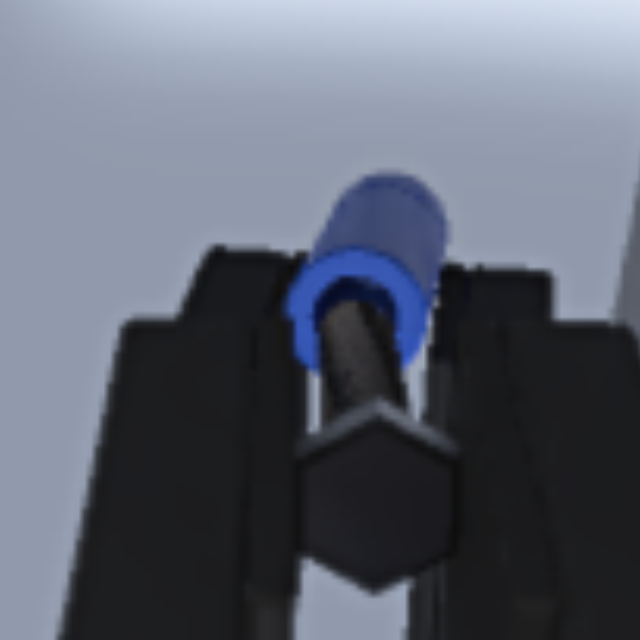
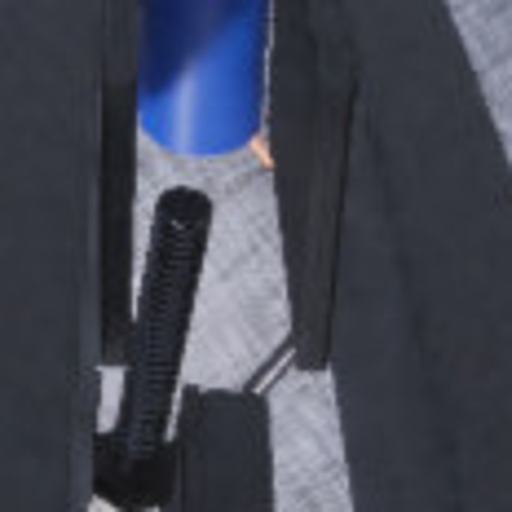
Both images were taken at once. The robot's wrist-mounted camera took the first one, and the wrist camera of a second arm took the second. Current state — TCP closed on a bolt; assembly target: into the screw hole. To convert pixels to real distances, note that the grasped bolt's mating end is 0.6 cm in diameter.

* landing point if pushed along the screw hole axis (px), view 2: (189,110)

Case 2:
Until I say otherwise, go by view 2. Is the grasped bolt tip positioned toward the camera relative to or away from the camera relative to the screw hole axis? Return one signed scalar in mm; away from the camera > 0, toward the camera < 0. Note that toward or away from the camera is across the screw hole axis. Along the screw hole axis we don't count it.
1.2
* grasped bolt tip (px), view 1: (356,337)

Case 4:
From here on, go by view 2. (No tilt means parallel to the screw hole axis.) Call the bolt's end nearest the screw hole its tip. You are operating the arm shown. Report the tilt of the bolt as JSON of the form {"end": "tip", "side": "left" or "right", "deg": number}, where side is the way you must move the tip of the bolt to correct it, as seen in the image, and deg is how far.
{"end": "tip", "side": "left", "deg": 6.5}
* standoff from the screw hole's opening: 11.5 mm
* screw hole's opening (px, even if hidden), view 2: (200,119)
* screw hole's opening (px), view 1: (355,318)
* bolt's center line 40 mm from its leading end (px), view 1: (375,491)
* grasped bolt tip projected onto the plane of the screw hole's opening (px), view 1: (368,303)
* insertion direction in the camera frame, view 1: [0.14, -0.35, 0.93]
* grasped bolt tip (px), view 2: (185,204)
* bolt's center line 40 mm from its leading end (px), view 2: (134,462)
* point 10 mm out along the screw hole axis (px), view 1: (344,347)

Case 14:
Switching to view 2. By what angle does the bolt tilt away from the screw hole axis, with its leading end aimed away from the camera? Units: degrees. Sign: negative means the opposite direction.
-0.8
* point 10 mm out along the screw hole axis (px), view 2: (196,201)
